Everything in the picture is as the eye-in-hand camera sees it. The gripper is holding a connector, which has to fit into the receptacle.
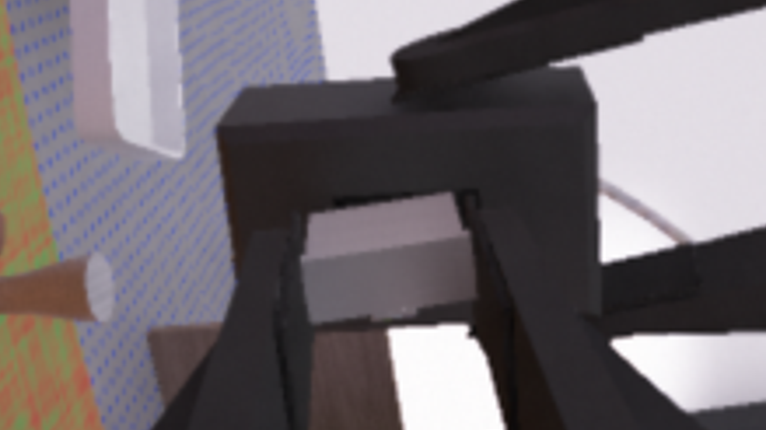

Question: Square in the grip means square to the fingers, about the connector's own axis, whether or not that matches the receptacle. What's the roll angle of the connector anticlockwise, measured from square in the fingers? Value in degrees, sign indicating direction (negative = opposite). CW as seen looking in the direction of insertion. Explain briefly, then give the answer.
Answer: Across its leading end, its midline runs from (314, 240) to (455, 218)
Square in the fingers, that would run from (314, 236) to (455, 223)
So it's rolled about 4° anticlockwise
So: 4

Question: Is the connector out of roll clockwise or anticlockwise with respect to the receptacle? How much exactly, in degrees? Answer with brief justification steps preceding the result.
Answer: Across its leading end, its midline runs from (314, 240) to (455, 218)
Matched to the receptacle, that would run from (314, 236) to (455, 223)
So it's rolled about 4° anticlockwise
So: 4° anticlockwise

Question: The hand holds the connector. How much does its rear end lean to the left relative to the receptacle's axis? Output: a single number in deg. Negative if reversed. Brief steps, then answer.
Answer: Leading end at (384, 229)
10 mm back along its center line: (387, 254)
If it were straight, that would be at (380, 256)
The difference has a component of 6.5 px to the right
At about 7.2 px/mm, that's 6.5 / 7.2 = 0.9 mm
Its rear end leans asin(0.9 / 10) = 5° that way, so its leading end points to the left
So: -5

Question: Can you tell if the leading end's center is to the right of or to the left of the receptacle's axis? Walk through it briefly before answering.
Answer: Leading end at (384, 229), receptacle at (408, 222)
Gap along the axis ≈ 2.1 mm
Pushed straight in, it lands at (385, 224)
Its miss has a component of 21.9 px to the left
Scale that way ≈ 6.71 px/mm
Offset = 21.9 / 6.71 = 3.3 mm
So: Left

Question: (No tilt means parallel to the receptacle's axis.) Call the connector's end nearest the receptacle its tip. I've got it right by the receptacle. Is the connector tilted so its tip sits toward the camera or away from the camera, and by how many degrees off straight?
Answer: Tip away from the camera, 3°

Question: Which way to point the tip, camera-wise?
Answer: Toward the camera.

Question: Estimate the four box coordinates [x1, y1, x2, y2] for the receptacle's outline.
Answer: [332, 188, 483, 254]

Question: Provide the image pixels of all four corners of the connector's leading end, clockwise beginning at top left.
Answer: (309, 214), (451, 191), (458, 245), (319, 267)

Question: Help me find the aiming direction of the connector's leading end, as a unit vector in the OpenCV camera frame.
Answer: [-0.08, -0.27, 0.96]
